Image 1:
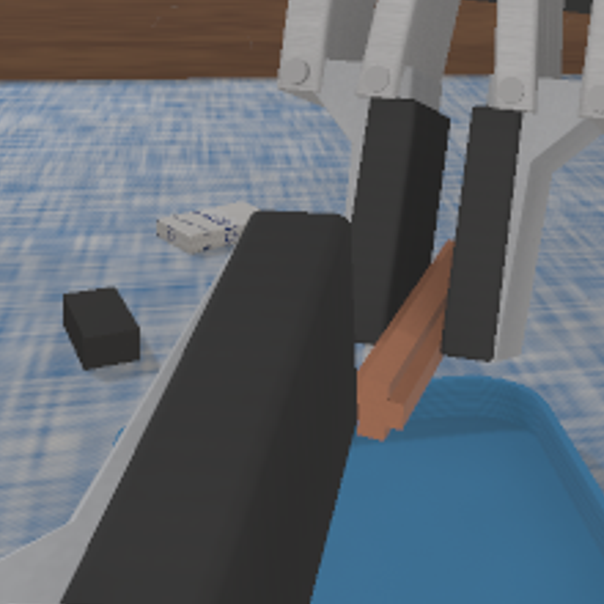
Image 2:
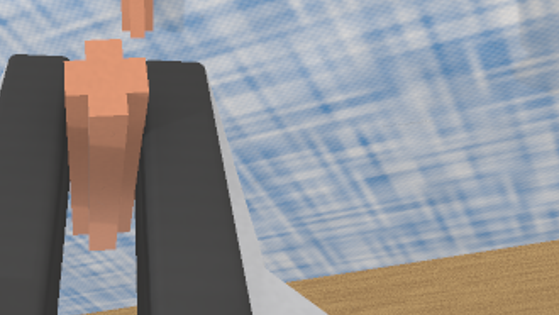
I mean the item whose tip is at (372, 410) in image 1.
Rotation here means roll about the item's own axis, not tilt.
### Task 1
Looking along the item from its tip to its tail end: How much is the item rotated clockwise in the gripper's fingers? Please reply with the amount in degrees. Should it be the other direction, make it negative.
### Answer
5.7
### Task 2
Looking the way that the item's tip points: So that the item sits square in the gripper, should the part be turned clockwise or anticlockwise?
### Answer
clockwise
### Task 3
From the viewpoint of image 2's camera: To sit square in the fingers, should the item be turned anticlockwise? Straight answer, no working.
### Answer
no
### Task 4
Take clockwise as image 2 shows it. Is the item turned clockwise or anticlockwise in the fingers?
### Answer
anticlockwise
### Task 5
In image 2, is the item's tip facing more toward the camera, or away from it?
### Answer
away
